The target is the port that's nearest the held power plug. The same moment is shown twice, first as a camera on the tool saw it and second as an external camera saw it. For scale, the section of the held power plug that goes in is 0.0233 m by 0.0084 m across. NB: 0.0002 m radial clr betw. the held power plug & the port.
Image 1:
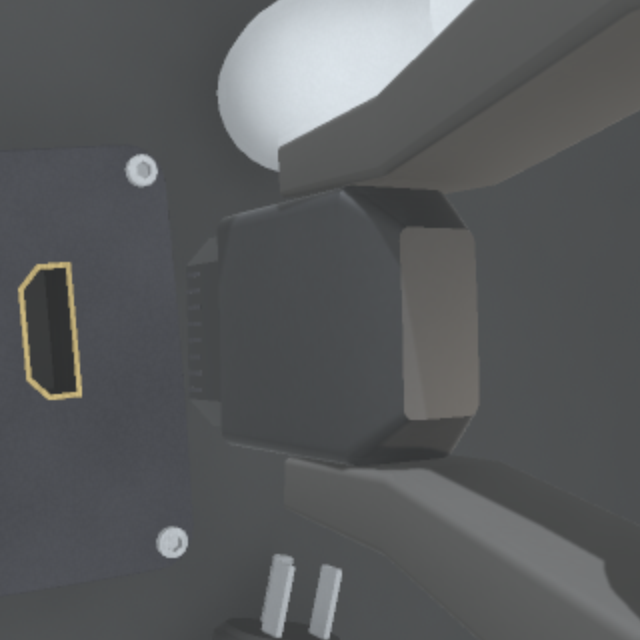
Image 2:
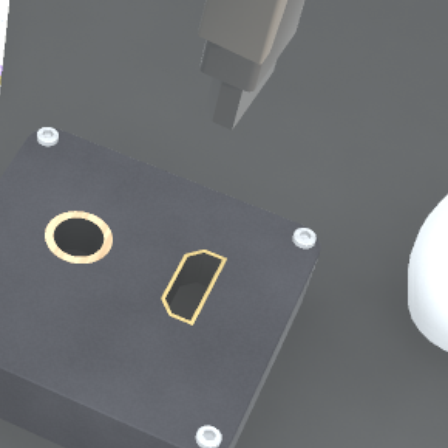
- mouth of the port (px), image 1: x=49, y=331
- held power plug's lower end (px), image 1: x=216, y=331
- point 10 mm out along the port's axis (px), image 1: x=67, y=331
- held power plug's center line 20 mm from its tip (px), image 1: x=299, y=328
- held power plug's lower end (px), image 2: x=236, y=94
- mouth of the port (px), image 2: x=191, y=283
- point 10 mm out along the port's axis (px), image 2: x=197, y=260
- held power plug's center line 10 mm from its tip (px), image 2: x=244, y=62
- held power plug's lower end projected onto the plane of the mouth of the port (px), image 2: x=186, y=281
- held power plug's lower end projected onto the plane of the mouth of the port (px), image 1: x=42, y=332
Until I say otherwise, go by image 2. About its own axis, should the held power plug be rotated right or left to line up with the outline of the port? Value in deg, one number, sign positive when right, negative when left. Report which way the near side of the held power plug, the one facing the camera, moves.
+4.4
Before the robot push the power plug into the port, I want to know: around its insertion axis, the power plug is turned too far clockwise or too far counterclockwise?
Too far clockwise
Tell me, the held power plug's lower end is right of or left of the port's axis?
left
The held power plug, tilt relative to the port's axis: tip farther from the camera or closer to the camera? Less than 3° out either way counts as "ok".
ok
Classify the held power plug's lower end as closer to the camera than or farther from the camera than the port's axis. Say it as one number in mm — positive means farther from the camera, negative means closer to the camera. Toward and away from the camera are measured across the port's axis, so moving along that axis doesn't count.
0
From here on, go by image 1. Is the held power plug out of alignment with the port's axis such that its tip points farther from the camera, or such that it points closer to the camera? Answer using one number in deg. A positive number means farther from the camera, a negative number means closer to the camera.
+0.4
